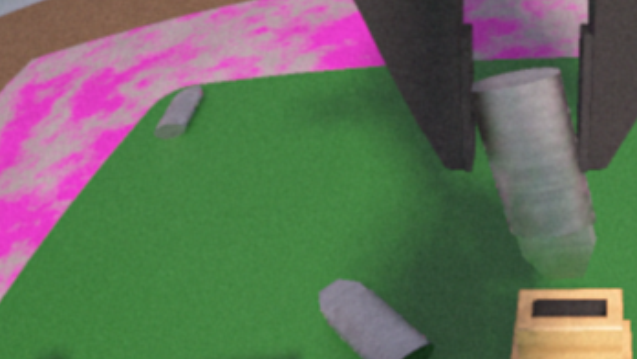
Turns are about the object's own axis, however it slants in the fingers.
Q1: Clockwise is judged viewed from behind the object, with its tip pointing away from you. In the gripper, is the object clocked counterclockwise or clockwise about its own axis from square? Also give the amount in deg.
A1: clockwise, 12 deg
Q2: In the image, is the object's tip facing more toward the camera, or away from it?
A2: away
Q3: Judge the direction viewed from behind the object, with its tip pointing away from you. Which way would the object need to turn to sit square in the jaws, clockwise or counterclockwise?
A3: counterclockwise
